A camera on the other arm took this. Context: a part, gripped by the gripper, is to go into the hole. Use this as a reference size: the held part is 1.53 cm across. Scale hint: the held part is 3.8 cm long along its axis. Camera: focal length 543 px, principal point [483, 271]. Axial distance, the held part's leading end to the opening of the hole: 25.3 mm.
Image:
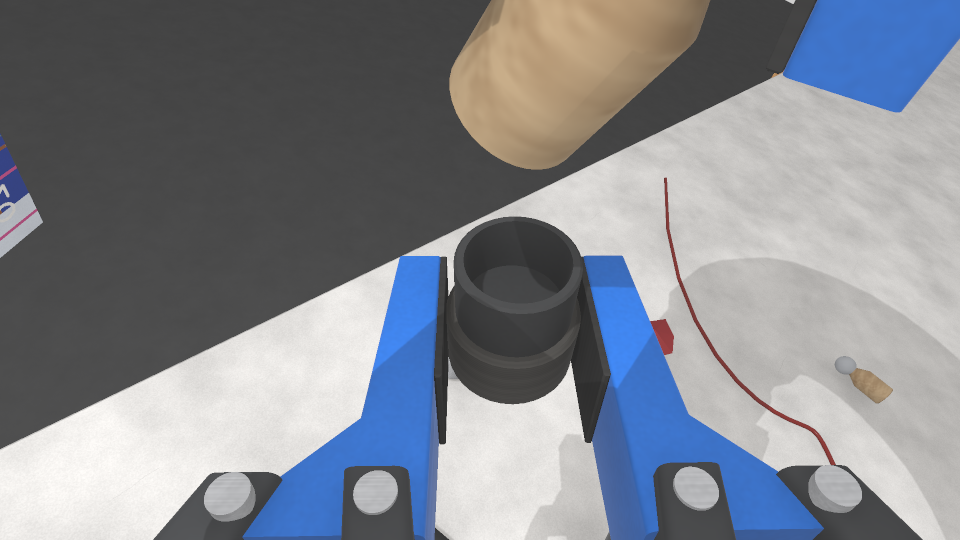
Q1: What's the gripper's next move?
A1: Tilt the part's back end 27 degrees left and 15 degrees away from the camera, pivoting on its leading end. Move the part 2.0 mm right and 1.2 mm away from the camera. Then push it straight in.
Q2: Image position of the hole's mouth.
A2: [518, 259]
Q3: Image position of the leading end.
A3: [514, 107]
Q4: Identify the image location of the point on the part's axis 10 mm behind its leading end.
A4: [568, 41]
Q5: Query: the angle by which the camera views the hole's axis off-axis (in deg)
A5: 42 degrees
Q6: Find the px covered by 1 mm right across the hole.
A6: 7.1
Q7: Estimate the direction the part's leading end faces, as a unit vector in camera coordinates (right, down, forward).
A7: [-0.44, 0.34, 0.83]
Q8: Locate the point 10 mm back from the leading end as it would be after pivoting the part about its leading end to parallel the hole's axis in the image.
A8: [521, 11]
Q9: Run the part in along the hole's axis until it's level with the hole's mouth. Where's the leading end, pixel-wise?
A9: [503, 264]
